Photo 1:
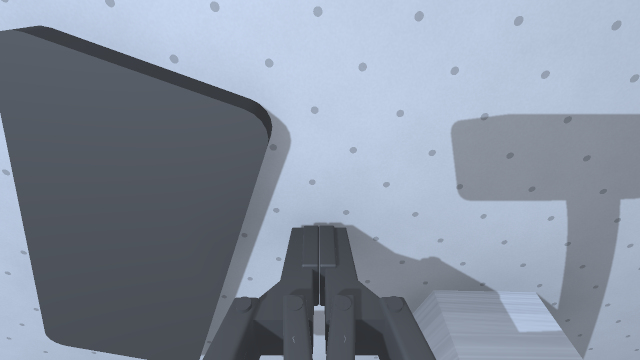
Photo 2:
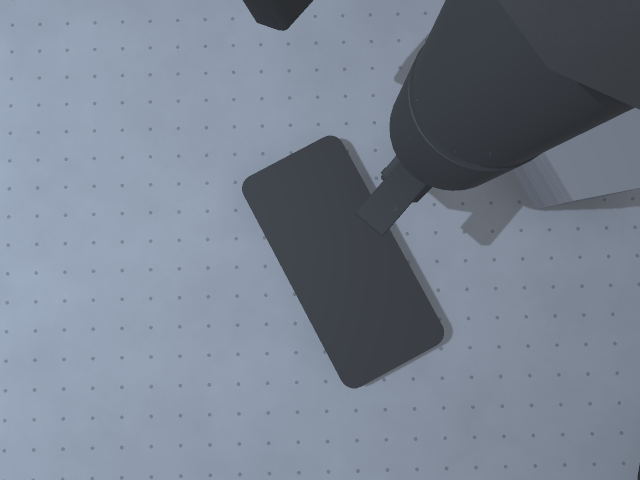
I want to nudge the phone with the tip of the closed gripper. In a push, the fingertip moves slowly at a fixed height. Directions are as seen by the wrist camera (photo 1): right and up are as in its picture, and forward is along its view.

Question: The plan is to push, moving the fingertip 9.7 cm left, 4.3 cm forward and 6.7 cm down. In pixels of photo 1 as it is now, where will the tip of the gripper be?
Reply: (146, 348)

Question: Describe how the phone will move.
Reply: It slides, and turns clockwise by about 20° (seen from above).
